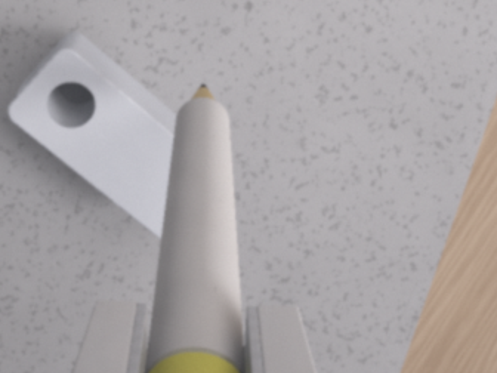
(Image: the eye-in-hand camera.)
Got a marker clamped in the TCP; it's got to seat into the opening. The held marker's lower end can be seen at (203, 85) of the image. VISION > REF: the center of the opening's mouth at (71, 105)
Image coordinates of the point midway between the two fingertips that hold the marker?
(195, 358)
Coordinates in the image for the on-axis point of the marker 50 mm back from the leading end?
(201, 155)
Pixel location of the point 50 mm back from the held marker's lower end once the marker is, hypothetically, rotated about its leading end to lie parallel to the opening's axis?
(222, 137)
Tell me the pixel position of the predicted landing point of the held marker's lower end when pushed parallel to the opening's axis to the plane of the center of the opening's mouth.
(201, 81)
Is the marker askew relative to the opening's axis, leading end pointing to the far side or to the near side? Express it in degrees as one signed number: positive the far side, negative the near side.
-6
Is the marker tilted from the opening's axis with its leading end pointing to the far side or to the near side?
near side
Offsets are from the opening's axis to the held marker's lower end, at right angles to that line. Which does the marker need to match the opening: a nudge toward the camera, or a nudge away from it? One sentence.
It needs a nudge away from the camera.
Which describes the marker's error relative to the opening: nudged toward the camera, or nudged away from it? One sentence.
It's nudged toward the camera.
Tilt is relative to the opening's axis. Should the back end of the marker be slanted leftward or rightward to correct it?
It should be slanted rightward.
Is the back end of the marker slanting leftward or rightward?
It slants leftward.
